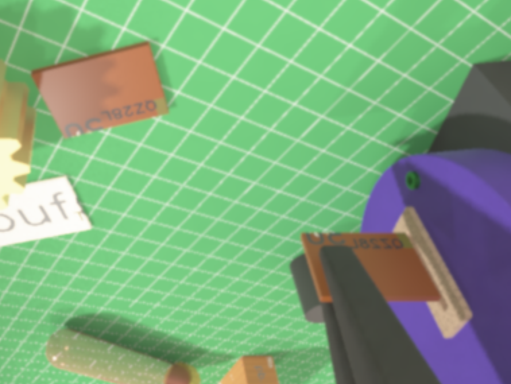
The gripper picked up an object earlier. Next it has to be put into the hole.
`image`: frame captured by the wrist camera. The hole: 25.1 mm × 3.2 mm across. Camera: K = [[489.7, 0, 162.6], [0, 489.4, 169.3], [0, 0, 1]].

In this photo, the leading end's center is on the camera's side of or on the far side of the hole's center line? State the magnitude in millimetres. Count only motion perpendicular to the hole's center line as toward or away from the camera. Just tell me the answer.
camera's side, 4.0 mm
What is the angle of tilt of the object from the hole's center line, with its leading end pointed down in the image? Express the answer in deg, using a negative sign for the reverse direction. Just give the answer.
+6
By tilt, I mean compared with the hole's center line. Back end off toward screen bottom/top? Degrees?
Toward screen top, 6°
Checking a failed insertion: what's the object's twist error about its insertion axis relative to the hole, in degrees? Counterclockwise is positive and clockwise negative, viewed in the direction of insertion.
11°
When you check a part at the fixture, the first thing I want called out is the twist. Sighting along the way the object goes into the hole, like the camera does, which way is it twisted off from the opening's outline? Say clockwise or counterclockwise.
counterclockwise
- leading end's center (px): x=421, y=264
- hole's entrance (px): x=424, y=269
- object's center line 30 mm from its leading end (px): x=316, y=264
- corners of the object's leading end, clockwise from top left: x=406, y=232, x=442, y=296, x=439, y=301, x=404, y=237
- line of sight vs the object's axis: 63 deg
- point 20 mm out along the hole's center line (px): x=358, y=276
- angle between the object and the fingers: 90 deg
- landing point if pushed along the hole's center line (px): x=431, y=263
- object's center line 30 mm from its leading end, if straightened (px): x=318, y=275
